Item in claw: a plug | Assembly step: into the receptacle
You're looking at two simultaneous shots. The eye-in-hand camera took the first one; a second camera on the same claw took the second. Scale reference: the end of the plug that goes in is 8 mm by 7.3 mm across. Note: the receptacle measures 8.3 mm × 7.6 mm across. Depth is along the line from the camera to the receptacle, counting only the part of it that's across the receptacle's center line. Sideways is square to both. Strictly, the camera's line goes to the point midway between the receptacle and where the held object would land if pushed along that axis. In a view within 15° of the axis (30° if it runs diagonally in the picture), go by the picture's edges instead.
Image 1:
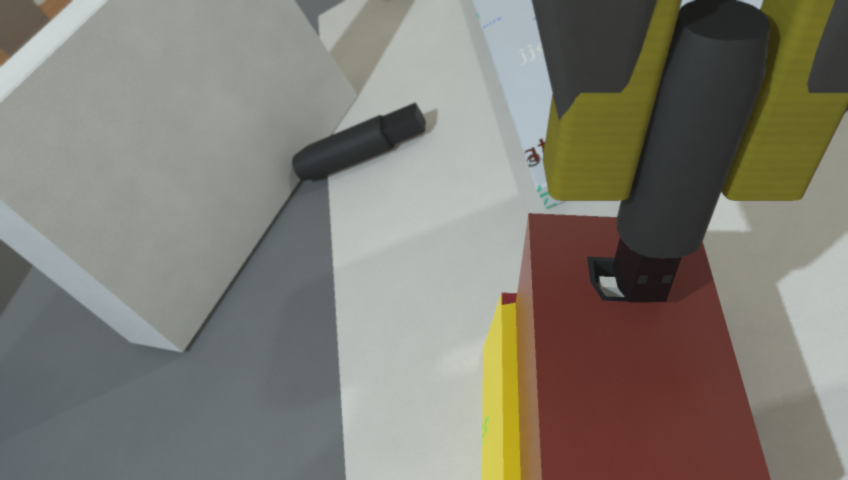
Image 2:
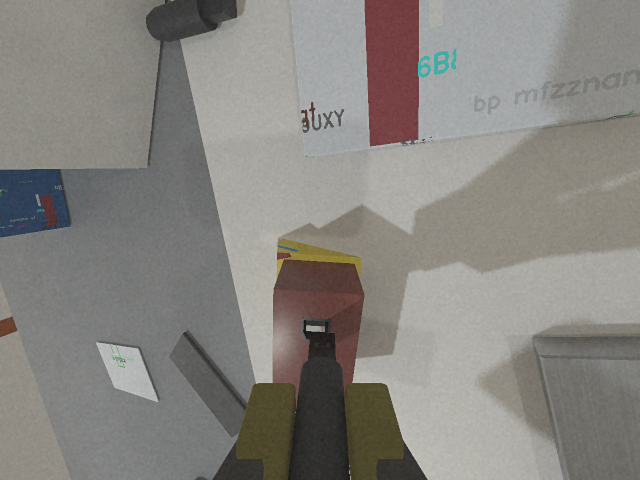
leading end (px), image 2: [322, 341]

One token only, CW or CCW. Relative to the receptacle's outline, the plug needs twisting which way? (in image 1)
CW
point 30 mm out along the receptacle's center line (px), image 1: [665, 127]
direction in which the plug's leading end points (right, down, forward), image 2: [0.03, -0.34, 0.94]
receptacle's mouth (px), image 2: [315, 330]
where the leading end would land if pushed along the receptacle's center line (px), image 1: [639, 293]
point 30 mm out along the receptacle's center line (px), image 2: [313, 416]

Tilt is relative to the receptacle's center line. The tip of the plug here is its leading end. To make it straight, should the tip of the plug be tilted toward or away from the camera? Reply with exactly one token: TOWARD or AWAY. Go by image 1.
TOWARD

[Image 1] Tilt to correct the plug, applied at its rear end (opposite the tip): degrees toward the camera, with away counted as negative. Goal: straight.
-2°
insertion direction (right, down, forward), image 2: [0.00, -0.31, 0.95]
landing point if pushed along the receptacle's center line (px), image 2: [322, 337]
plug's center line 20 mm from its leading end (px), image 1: [670, 190]

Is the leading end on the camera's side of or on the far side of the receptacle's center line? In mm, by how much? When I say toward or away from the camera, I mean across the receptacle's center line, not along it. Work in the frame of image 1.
1.7 mm to the camera's side

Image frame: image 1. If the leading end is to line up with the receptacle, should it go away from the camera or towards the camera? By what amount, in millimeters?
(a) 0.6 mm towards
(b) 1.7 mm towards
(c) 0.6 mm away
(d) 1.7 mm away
d
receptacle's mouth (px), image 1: [621, 279]
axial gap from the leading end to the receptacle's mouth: 2.0 mm
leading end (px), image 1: [642, 284]
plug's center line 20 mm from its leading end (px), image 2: [321, 396]
